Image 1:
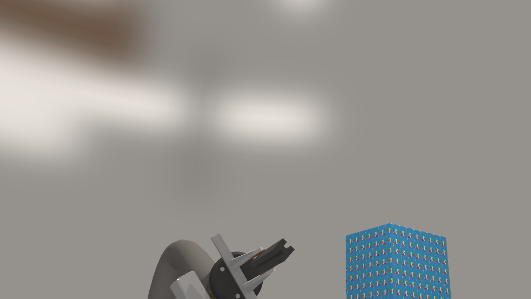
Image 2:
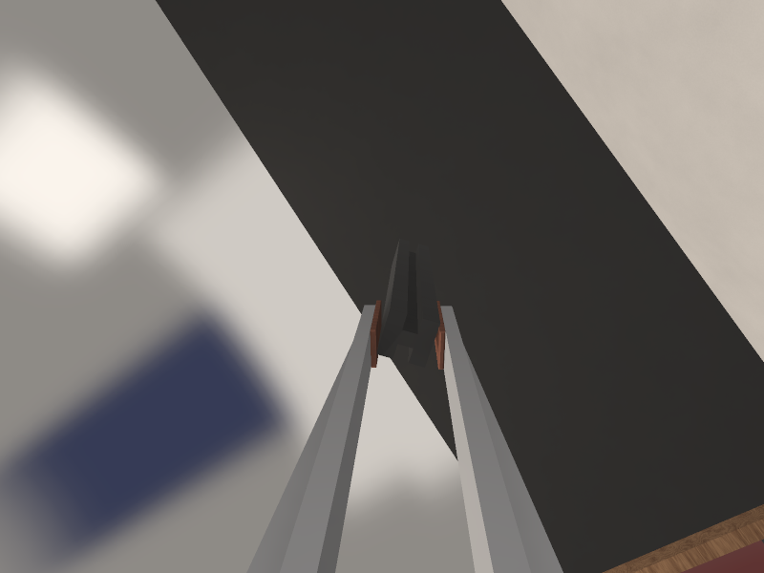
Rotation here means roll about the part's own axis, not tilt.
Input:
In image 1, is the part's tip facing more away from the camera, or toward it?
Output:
Toward
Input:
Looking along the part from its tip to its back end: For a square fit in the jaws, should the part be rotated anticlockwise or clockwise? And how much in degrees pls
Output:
Clockwise, 16°
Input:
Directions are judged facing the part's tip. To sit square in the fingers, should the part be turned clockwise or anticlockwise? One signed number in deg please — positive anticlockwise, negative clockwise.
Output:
-16
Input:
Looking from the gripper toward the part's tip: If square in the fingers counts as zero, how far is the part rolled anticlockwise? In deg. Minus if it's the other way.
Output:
-16
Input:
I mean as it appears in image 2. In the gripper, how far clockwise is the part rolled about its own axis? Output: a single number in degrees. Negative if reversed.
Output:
16
